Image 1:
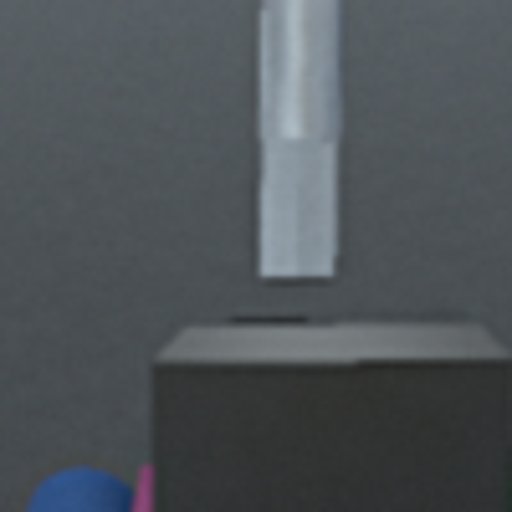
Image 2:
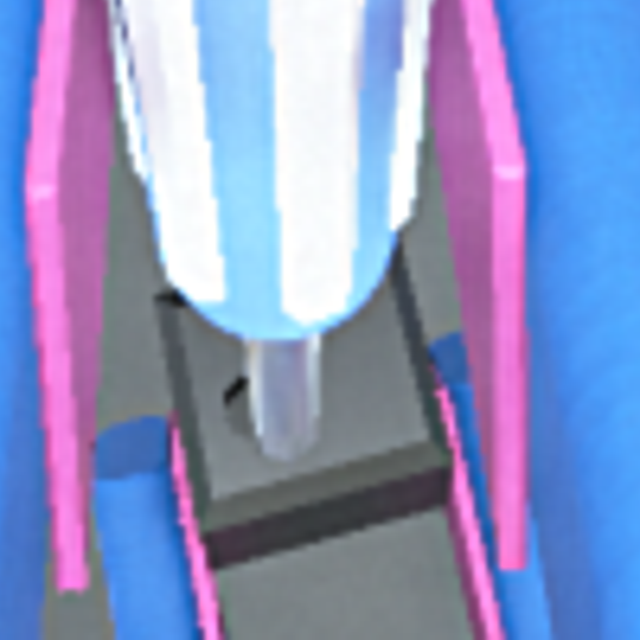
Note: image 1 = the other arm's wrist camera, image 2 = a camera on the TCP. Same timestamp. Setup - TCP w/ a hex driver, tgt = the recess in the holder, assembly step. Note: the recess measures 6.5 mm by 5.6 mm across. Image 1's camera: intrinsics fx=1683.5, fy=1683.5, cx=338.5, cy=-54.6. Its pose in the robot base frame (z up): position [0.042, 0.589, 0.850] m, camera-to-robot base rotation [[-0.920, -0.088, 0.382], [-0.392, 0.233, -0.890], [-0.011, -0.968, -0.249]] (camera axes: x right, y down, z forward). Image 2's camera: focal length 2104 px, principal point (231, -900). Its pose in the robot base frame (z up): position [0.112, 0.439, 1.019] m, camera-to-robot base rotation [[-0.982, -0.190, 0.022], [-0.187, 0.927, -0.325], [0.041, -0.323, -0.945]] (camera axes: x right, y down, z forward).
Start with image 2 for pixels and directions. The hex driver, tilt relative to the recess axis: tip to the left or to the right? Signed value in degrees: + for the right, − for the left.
-1

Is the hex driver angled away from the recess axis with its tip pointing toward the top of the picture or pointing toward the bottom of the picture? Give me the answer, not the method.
Down

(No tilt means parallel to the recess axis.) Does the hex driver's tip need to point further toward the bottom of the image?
No

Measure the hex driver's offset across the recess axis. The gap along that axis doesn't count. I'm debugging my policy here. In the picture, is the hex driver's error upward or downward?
Downward

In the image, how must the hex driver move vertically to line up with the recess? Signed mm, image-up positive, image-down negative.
+2.3 mm
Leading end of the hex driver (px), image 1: (297, 281)
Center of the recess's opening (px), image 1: (268, 320)
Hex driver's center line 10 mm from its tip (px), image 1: (300, 141)
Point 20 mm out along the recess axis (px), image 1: (266, 47)
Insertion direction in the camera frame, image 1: [0.01, 0.99, -0.14]
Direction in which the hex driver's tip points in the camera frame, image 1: [-0.02, 0.98, -0.20]
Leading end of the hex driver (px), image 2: (285, 427)
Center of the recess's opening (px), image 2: (256, 404)
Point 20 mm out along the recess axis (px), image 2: (247, 361)
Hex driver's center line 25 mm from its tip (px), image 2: (282, 353)
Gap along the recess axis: 0.29 cm
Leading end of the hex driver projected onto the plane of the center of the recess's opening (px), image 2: (286, 433)
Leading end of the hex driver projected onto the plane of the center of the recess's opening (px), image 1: (297, 322)
